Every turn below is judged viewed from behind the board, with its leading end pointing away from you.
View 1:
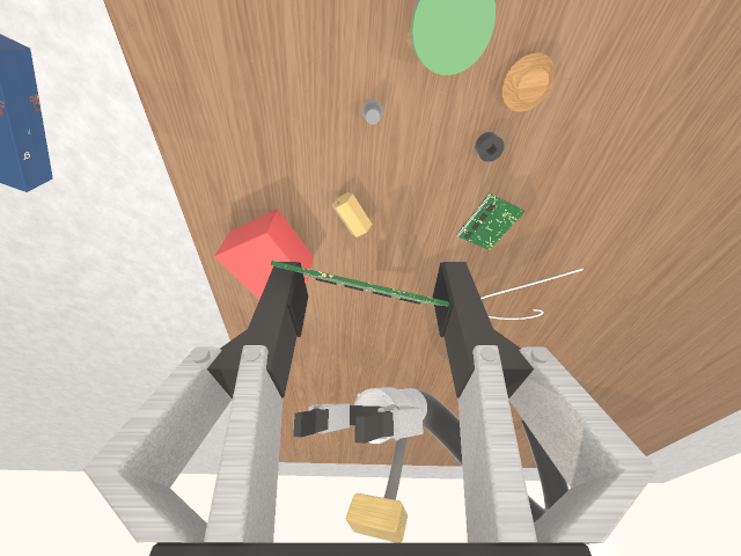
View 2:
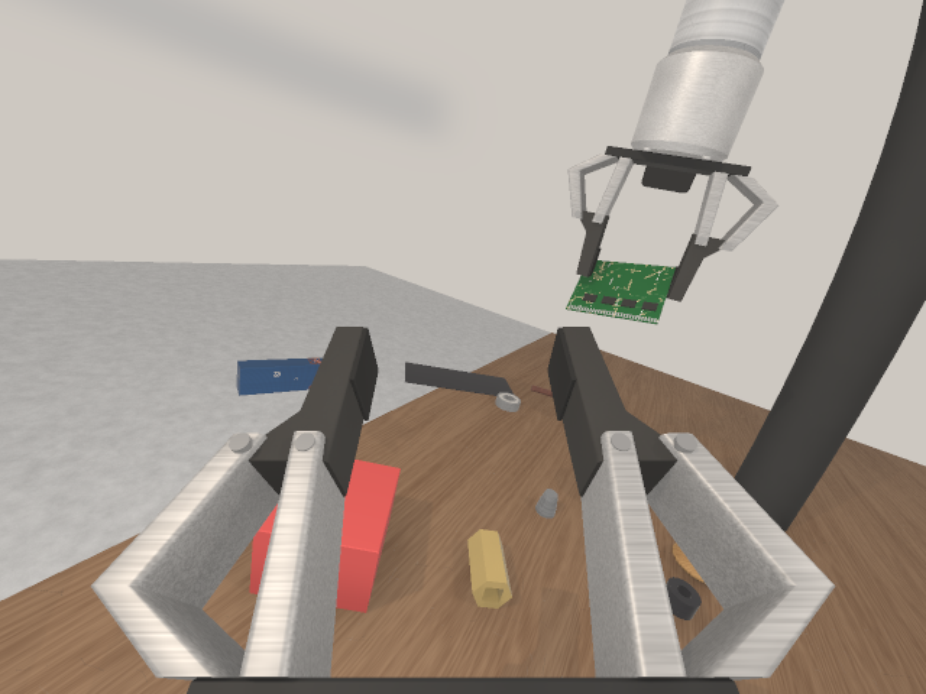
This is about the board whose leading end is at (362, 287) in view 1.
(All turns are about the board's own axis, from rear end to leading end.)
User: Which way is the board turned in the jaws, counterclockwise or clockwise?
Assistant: clockwise
